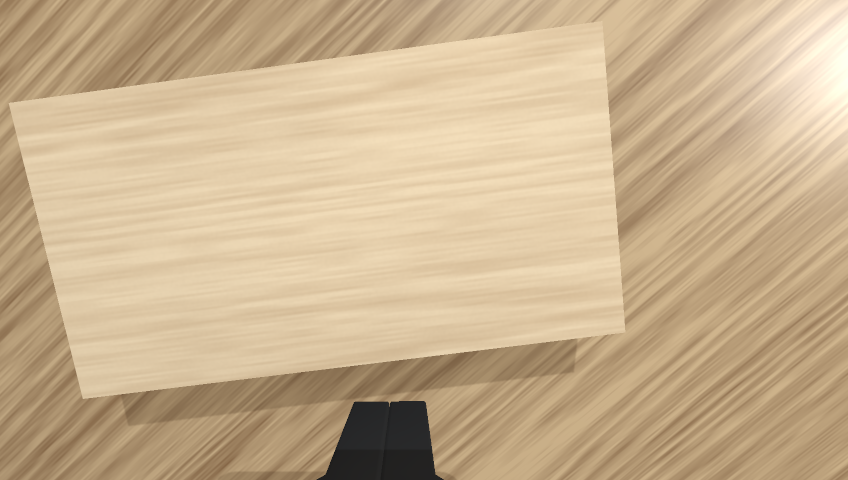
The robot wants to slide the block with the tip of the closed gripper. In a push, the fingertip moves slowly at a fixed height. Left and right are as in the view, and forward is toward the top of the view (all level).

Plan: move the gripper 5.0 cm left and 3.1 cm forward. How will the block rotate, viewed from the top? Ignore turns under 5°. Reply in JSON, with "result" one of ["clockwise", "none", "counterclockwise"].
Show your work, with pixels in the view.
The push goes from [390, 430] to [182, 312].
In the view, it goes mostly left.
The center of mass is at [339, 210].
The push's line passes below the center of mass.
Pushing left, below the center of mass, turns it clockwise.
Answer: {"result": "clockwise"}
